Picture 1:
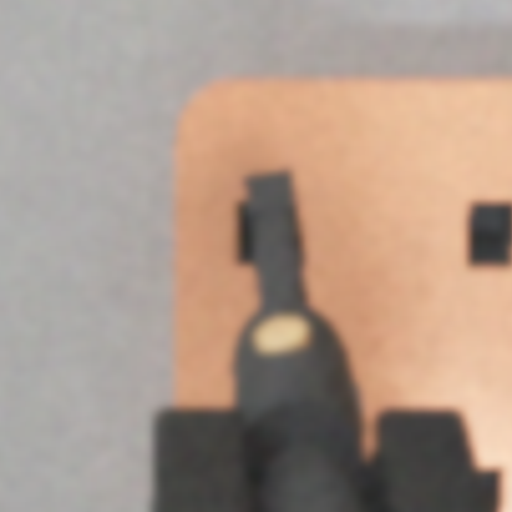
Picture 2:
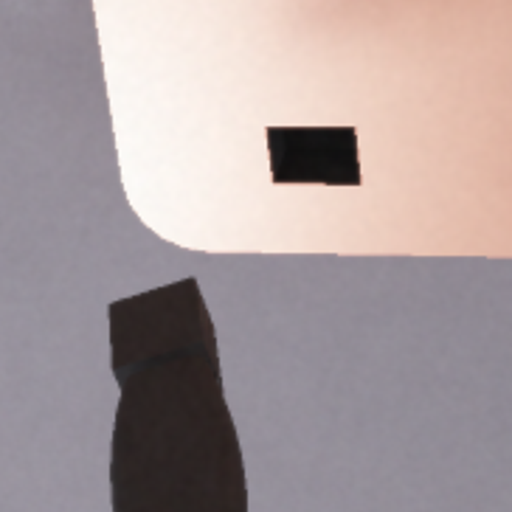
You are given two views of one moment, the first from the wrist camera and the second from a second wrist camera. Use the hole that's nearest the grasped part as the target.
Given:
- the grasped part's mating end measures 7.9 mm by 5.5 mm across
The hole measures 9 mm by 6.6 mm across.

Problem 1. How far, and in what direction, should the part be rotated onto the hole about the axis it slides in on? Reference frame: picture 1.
11 degrees clockwise
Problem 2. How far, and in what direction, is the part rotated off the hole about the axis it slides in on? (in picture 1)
11 degrees counterclockwise
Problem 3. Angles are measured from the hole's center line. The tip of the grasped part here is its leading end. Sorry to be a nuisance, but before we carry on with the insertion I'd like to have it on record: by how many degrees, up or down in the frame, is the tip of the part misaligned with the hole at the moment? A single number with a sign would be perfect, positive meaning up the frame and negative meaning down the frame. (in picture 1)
+17°
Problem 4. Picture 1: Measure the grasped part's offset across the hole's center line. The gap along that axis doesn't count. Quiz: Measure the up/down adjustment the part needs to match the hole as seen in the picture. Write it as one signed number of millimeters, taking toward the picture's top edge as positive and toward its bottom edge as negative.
-8.4 mm
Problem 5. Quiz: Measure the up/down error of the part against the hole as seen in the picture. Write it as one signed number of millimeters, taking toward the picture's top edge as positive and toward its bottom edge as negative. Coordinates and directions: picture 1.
+8.4 mm
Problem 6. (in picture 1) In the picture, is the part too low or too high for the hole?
It's too high in the picture.
